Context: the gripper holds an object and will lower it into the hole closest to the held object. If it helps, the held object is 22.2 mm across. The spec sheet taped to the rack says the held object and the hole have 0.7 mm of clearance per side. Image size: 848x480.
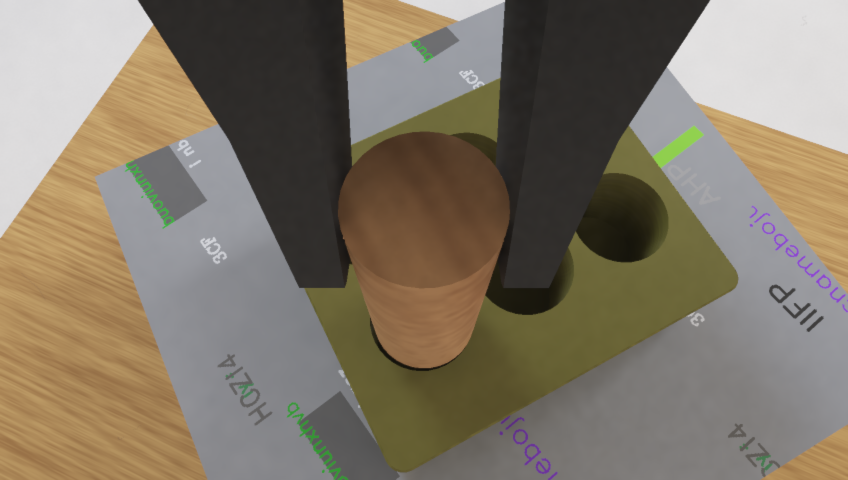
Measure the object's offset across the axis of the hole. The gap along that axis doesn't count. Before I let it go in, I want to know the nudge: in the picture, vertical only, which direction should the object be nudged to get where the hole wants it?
Up
